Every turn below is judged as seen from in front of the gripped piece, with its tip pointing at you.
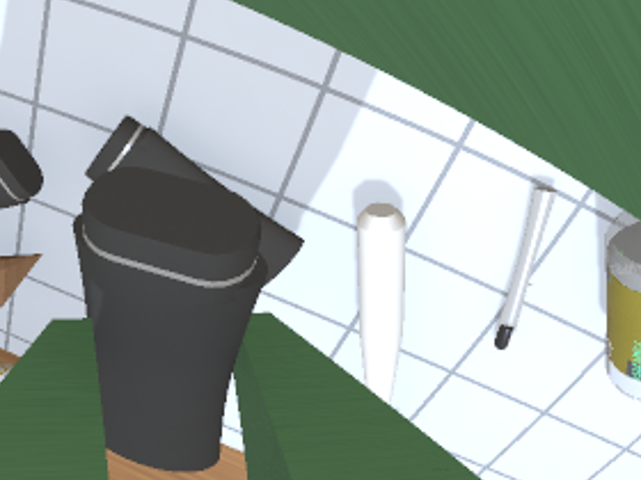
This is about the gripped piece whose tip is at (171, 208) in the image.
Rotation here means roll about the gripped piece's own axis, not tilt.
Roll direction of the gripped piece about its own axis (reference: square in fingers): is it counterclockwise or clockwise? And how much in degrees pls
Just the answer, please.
25° clockwise

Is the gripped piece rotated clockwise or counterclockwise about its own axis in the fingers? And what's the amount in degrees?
25° clockwise
